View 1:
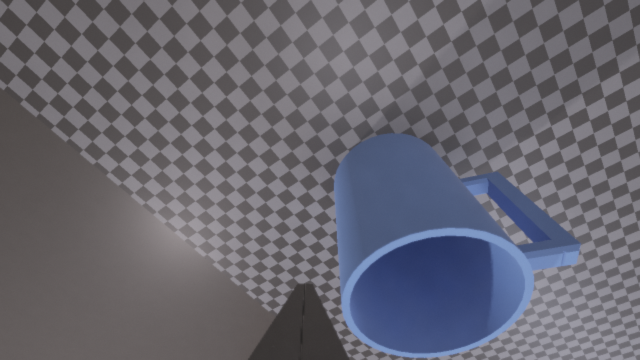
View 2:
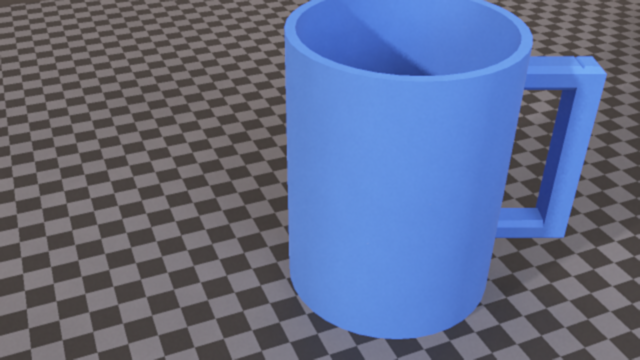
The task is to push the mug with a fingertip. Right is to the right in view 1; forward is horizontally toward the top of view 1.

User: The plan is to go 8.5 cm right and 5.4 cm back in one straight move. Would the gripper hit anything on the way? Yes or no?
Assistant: No
